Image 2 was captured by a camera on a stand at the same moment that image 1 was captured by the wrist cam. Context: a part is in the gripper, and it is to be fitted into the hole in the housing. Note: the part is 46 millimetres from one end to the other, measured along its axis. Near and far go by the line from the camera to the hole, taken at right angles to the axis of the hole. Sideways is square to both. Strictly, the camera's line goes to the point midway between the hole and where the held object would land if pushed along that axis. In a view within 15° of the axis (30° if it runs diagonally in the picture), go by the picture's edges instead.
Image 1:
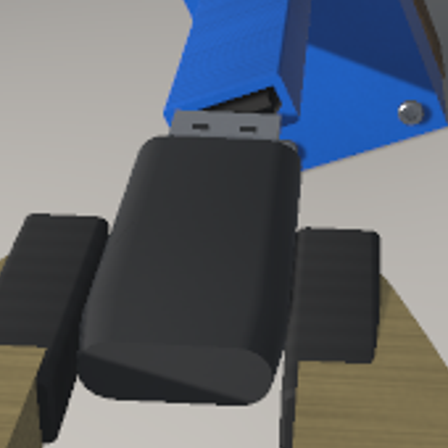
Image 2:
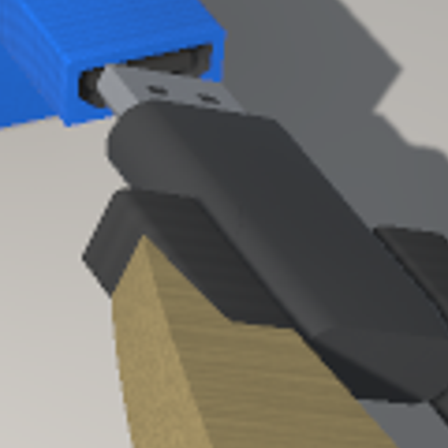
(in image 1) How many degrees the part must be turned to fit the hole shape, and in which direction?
23° counterclockwise
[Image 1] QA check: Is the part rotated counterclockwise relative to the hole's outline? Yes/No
No
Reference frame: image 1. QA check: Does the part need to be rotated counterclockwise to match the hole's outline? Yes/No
Yes
